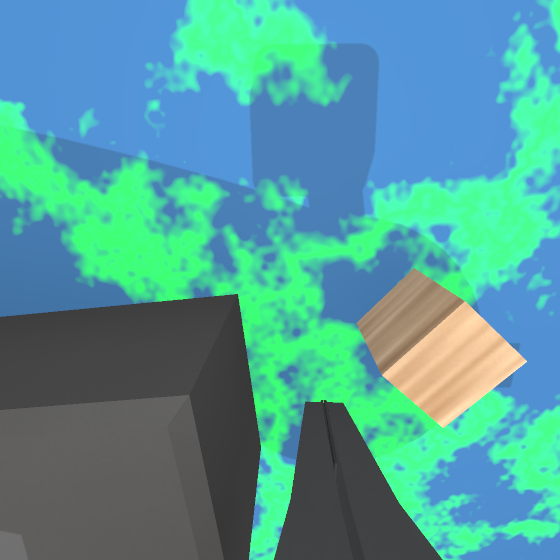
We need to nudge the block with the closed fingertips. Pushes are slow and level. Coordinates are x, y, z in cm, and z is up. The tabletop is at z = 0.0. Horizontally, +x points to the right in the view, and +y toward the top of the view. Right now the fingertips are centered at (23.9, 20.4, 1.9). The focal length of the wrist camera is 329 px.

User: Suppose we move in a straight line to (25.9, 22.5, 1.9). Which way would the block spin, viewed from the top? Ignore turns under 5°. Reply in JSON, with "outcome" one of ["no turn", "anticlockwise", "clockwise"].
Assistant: {"outcome": "clockwise"}
